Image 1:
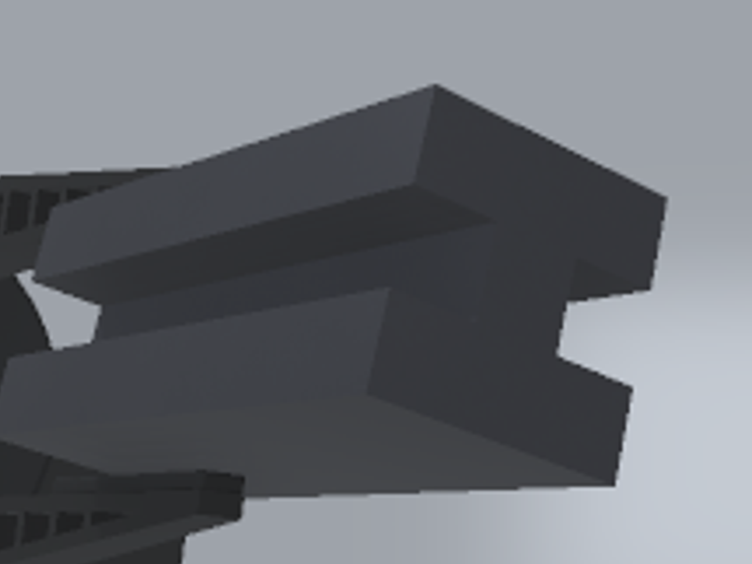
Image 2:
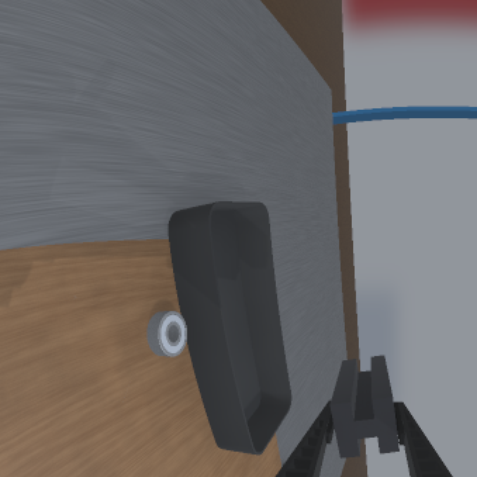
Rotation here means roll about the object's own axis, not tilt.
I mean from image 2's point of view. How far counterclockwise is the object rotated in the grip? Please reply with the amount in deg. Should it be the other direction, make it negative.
9

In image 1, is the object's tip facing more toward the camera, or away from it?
Toward

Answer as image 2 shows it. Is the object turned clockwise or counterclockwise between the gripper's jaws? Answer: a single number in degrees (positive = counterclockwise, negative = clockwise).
9

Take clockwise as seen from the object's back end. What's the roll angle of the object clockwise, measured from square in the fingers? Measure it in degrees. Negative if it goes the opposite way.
-9

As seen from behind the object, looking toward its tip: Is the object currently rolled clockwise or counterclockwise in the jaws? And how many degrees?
Counterclockwise, 9°
